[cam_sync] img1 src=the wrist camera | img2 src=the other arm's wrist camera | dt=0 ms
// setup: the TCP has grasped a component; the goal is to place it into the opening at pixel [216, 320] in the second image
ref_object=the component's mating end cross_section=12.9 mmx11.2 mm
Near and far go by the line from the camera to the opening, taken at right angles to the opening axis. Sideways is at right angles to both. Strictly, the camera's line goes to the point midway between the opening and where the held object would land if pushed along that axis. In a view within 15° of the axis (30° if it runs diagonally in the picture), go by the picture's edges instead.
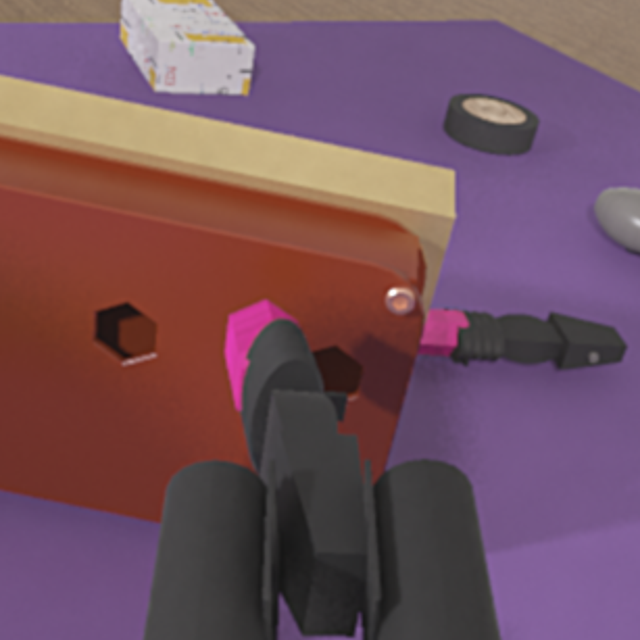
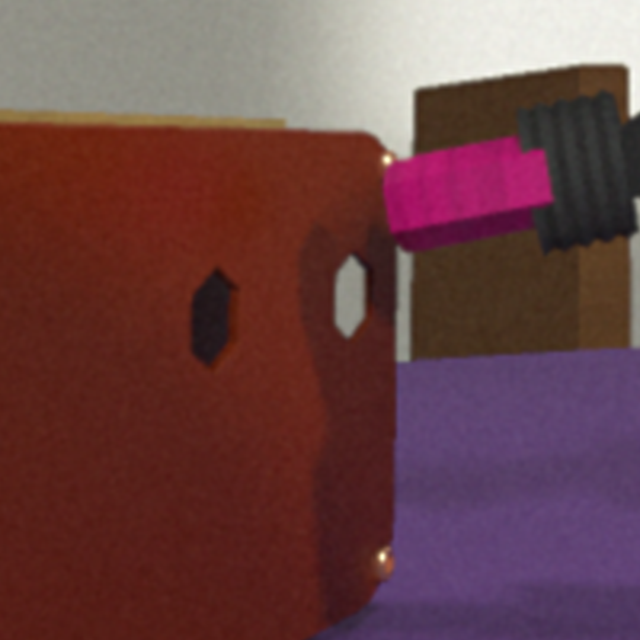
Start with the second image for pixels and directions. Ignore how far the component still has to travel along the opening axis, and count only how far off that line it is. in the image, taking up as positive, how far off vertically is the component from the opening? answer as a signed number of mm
+14.5 mm

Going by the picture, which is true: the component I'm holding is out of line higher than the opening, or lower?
higher

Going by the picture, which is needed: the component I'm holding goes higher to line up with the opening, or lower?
lower

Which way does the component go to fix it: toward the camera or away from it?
Toward the camera, 24.4 mm.

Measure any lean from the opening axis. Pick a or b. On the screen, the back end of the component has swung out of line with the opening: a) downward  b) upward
b

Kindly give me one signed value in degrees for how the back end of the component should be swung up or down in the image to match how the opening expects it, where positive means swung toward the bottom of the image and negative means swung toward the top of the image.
+11°

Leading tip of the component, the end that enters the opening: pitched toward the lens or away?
Toward the lens

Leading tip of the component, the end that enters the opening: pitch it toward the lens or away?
Away

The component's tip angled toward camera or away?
toward
